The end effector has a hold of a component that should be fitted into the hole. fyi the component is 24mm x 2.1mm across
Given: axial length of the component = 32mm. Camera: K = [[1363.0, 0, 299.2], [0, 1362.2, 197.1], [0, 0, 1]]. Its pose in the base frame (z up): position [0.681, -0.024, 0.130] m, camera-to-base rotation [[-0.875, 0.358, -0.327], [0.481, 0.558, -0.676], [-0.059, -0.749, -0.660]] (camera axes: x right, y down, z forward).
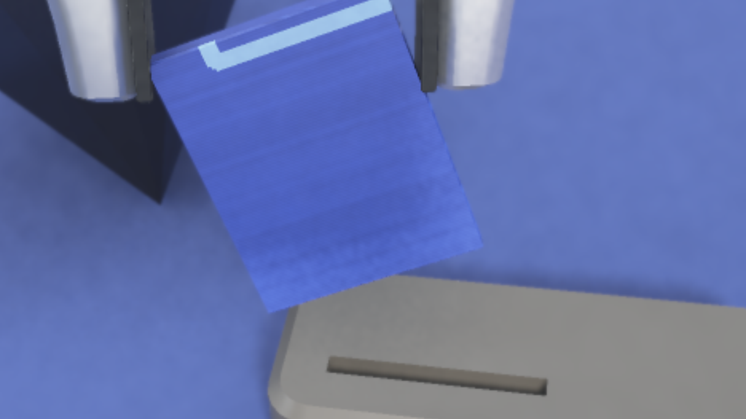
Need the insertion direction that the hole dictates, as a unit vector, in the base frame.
[0.00, 0.00, -1.00]

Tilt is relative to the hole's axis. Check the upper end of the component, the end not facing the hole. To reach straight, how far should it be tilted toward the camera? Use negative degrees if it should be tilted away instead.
8°

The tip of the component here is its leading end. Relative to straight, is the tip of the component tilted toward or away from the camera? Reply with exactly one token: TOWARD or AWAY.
TOWARD

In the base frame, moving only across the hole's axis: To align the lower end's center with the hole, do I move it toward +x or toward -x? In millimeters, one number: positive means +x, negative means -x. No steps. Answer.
-4.2

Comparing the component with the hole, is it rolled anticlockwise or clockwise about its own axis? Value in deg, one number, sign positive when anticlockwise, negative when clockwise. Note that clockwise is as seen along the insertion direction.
13

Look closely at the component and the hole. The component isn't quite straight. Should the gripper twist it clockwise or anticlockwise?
clockwise

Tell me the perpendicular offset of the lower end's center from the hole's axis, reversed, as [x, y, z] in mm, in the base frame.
[-4.2, 5.5, 0.0]

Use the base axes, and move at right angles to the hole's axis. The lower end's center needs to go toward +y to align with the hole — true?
yes

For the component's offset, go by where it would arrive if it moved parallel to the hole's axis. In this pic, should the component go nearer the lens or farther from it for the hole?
Nearer

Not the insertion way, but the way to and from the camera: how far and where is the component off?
2.5 mm too far from the camera
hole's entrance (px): (435,375)
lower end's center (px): (374,276)
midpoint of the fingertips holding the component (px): (286,82)
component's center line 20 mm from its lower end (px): (307,123)
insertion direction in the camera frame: [0.06, 0.75, 0.66]
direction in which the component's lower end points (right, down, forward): [0.36, 0.79, 0.50]
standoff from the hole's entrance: 13.2 mm
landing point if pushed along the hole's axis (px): (377,358)
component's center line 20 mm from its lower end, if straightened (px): (369,129)
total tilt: 20 degrees
